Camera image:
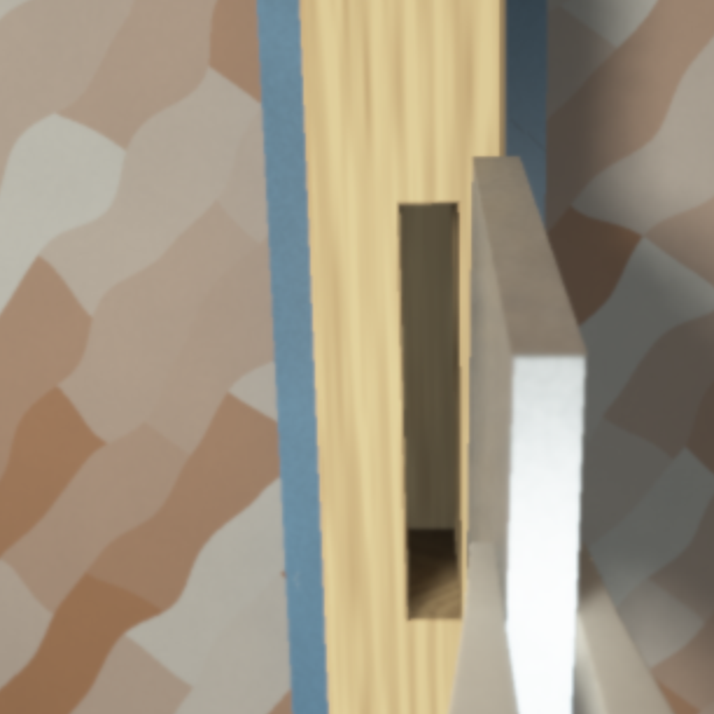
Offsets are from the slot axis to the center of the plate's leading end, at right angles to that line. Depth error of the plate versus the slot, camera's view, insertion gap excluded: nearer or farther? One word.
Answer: nearer

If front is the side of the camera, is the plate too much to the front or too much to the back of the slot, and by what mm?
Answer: Too much to the front, 6.5 mm.

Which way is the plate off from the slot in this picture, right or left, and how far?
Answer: Right, 7.9 mm
